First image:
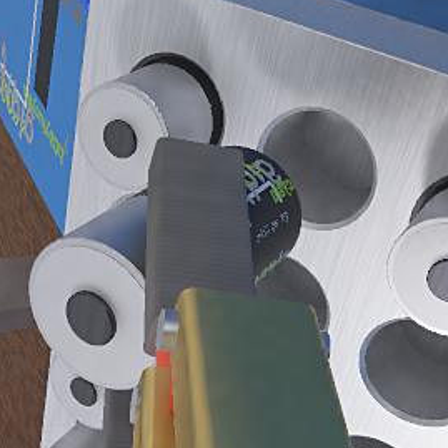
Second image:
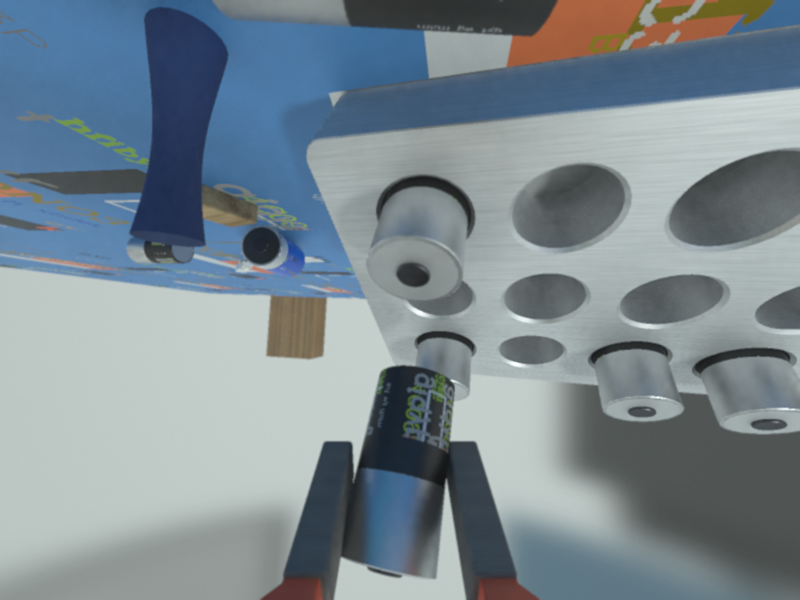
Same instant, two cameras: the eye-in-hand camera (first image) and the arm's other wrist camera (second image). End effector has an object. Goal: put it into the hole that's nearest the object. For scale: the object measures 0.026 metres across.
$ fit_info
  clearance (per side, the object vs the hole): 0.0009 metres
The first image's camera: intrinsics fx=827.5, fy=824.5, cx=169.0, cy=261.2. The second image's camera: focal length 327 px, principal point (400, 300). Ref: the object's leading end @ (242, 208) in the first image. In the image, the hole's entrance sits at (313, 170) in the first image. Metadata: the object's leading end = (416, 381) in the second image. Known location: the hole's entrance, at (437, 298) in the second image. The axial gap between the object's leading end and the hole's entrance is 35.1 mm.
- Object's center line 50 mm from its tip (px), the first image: (93, 316)
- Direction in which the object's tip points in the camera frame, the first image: [0.52, -0.38, 0.76]
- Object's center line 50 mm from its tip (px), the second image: (385, 567)
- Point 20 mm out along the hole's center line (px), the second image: (431, 341)
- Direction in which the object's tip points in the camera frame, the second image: [0.19, -0.79, 0.58]
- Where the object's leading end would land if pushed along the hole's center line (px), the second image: (429, 300)
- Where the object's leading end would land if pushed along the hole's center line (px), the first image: (310, 155)
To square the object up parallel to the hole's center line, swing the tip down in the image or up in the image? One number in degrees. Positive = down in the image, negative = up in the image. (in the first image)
-1
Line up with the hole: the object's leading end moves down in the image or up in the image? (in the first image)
Down
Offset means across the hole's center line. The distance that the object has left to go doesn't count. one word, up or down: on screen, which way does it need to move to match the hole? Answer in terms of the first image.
down
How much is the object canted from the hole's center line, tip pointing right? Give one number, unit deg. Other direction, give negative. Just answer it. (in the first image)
0
